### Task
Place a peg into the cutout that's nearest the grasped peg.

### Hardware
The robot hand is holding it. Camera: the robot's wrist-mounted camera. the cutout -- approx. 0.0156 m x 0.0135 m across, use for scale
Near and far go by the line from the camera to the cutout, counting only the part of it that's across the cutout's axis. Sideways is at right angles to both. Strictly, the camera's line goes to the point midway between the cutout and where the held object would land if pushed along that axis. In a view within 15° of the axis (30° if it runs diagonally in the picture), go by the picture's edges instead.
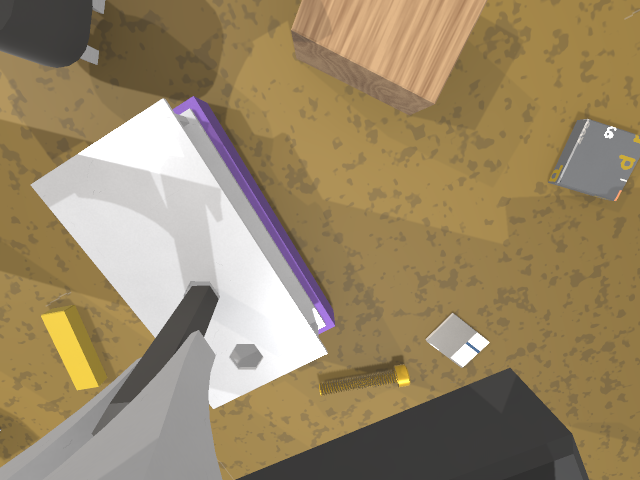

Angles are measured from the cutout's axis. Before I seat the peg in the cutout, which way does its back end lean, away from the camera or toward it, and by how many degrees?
Toward the camera, by 10 degrees.

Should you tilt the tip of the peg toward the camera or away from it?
toward

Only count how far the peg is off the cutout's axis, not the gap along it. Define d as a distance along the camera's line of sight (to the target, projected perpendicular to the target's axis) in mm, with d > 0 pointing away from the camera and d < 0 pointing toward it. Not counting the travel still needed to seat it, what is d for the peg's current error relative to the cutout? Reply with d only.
-0.8

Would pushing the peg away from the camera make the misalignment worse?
No

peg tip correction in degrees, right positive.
4

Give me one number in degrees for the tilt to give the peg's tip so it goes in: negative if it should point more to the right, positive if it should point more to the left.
-4°

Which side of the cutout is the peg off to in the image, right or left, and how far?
Right, 0.8 mm

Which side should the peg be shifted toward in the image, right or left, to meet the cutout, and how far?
Left, 0.8 mm

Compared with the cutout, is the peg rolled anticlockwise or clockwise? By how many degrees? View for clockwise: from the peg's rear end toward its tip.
2° clockwise

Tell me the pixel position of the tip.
(201, 299)

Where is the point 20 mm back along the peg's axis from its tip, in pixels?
(190, 320)

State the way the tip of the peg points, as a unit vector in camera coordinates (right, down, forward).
[-0.18, -0.18, 0.97]

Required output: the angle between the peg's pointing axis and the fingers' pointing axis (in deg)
11

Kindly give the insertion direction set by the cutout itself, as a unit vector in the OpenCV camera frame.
[-0.02, -0.27, 0.96]

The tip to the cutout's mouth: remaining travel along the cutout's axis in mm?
3.3 mm

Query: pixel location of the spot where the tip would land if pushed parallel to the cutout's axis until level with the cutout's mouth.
(204, 296)

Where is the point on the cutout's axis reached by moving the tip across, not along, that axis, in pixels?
(198, 299)
